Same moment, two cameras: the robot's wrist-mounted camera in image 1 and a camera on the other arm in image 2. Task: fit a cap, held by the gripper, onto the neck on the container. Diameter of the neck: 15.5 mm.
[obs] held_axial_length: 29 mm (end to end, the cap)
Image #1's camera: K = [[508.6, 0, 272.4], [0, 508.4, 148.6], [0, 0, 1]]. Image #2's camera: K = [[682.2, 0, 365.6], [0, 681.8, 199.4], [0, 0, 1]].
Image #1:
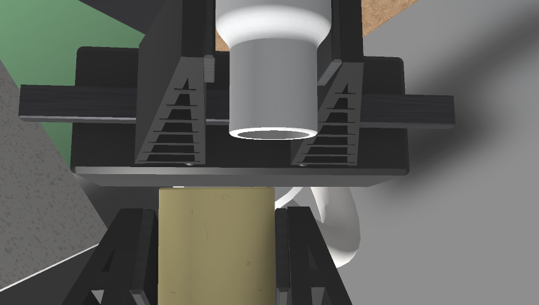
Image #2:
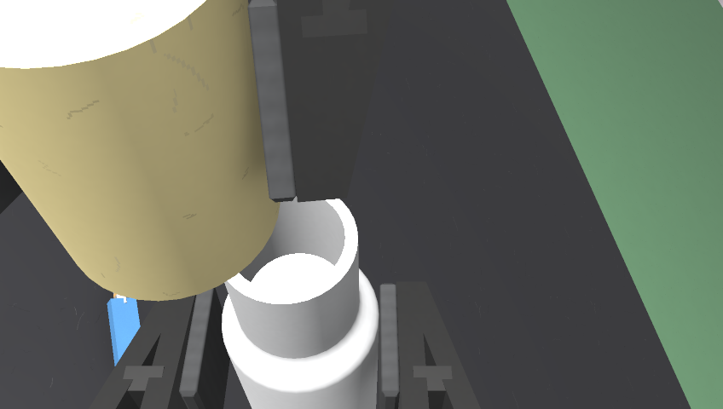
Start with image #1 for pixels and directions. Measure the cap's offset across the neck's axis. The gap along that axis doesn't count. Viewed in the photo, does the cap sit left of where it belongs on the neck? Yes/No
Yes
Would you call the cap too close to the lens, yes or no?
No
